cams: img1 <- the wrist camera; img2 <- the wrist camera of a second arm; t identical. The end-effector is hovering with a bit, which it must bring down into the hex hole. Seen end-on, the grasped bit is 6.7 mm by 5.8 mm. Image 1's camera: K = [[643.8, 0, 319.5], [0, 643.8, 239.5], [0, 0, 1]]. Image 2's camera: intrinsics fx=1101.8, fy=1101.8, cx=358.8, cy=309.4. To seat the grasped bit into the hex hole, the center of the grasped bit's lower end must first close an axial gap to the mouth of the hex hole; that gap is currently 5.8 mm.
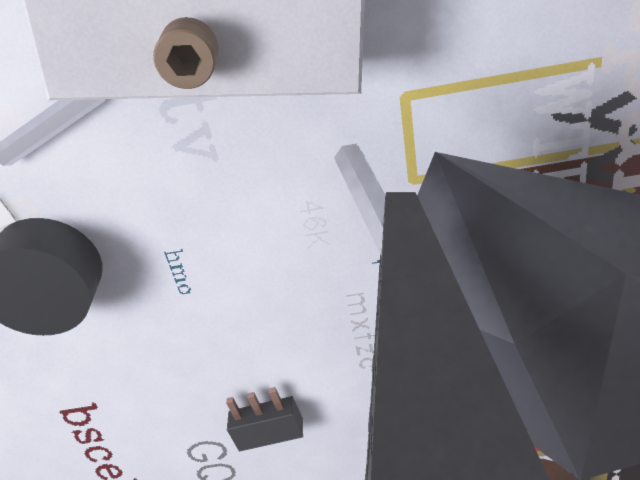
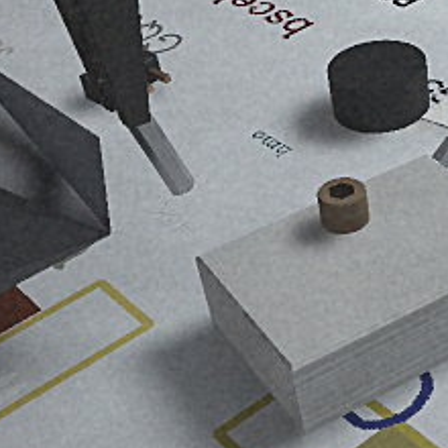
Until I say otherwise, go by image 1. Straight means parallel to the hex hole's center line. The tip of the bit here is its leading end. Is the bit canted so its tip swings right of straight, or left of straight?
Left
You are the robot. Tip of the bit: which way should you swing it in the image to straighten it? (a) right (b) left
a
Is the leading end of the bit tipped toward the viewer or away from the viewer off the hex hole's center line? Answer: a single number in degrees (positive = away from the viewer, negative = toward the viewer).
-11
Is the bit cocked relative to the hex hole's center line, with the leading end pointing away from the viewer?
no
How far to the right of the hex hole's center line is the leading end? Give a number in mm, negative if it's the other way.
35.4
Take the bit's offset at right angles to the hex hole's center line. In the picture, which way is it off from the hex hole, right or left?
right
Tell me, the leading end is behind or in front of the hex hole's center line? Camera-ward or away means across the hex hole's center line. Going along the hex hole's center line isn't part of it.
behind
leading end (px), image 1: (347, 154)
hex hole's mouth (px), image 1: (184, 60)
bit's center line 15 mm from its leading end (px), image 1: (371, 200)
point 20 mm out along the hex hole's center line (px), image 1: (169, 98)
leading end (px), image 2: (184, 188)
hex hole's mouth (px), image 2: (341, 190)
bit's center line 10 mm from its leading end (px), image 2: (163, 157)
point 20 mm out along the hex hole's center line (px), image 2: (330, 122)
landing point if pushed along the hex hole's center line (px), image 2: (189, 207)
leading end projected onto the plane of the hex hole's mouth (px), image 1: (345, 142)
